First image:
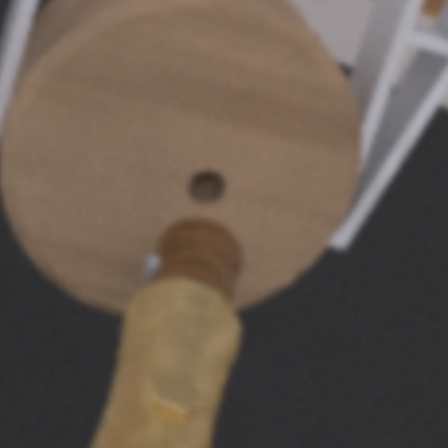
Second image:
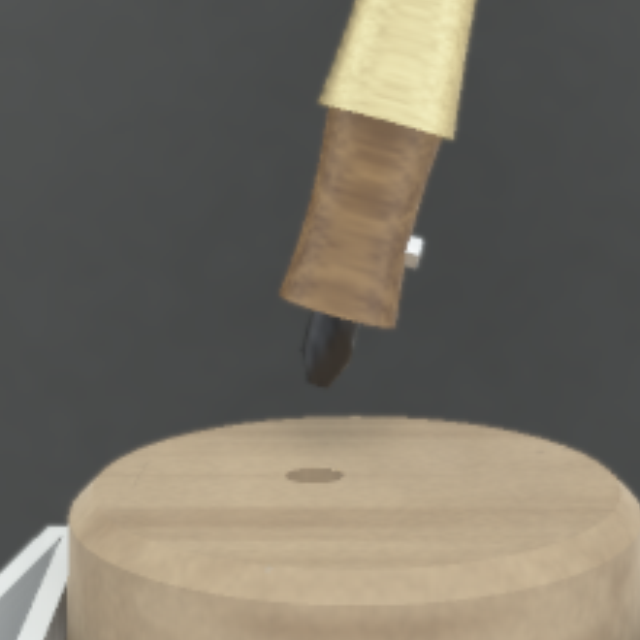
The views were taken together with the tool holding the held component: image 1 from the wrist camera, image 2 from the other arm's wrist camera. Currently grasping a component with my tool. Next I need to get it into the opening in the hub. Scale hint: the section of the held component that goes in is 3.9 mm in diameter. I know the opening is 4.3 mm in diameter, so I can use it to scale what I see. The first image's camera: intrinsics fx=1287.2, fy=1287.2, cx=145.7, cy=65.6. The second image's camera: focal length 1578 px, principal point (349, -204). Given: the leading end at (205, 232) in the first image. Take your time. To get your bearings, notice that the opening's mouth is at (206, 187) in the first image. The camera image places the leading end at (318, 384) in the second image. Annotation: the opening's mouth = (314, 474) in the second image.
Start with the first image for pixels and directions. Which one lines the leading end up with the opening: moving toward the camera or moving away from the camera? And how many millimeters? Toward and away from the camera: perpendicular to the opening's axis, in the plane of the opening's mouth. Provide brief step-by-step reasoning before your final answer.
The first image: leading end at (205, 232), opening at (206, 187)
The second image: leading end at (318, 384), opening at (314, 474)
Let g be the gap along the axis, d the offset away from the first image's camera, and s the offset to the right in the first image
s ≈ -1.8 mm
In the first image it looks 4.6 mm out along the axis: 0.46 g + 0.89 d + 0.01 s = 4.6
In the second image it looks 6.4 mm out along the axis: 0.97 g + 0.21 d - 0.15 s = 6.4
Solving: g = 5.9 mm, d = 2.2 mm
Answer: Toward, 2.2 mm

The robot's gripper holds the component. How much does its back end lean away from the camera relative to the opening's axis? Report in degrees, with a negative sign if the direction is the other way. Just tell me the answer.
-6

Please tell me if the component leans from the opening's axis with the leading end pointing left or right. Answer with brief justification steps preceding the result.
Leading end at (205, 232)
30 mm back along its center line: (167, 386)
If it were straight, that would be at (258, 392)
The difference has a component of 84.4 px left
At about 11.3 px/mm, that's 84.4 / 11.3 = 7.5 mm
Its back end leans asin(7.5 / 30) = 14° that way, so its leading end points right
Answer: Right
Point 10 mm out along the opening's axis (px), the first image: (221, 228)
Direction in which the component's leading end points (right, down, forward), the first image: [0.16, -0.33, 0.93]
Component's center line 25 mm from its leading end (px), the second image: (399, 67)
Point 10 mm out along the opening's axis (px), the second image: (314, 336)
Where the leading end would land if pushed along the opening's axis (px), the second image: (317, 464)
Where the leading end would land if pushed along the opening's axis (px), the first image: (197, 208)

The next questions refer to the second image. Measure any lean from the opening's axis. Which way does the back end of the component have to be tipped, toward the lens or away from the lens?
Toward the lens

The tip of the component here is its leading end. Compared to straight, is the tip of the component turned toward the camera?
Yes
